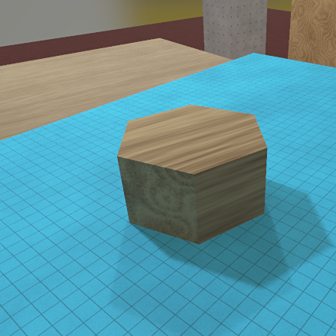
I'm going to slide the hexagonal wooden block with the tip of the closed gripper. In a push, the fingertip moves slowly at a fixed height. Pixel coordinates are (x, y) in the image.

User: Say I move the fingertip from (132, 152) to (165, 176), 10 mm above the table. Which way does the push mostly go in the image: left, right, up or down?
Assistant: right

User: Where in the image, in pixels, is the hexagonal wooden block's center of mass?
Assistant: (194, 166)

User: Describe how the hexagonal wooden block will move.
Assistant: It slides, and turns counterclockwise by about 15° (seen from above).
